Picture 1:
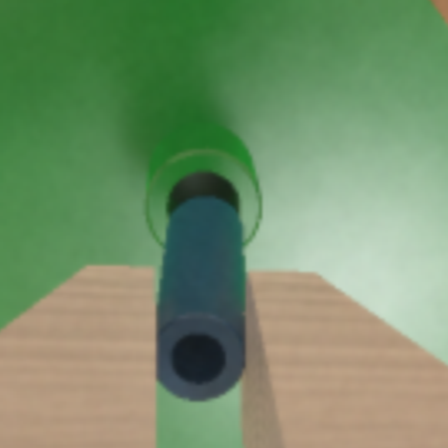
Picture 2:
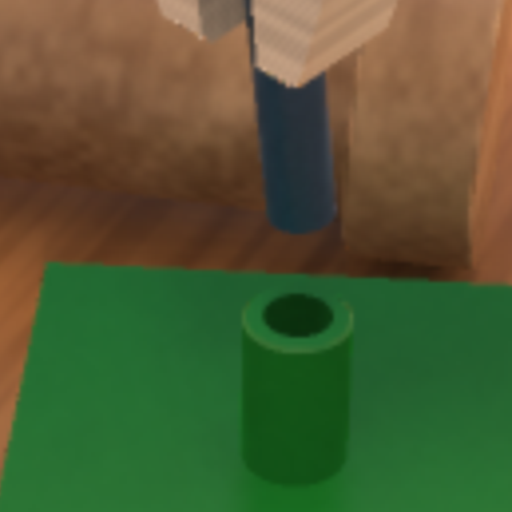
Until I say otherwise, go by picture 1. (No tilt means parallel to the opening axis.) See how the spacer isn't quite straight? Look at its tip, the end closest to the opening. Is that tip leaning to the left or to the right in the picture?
Right

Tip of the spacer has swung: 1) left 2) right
2

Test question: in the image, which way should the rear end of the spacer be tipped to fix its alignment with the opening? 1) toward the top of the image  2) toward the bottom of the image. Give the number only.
1

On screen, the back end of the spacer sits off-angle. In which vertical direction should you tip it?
Up
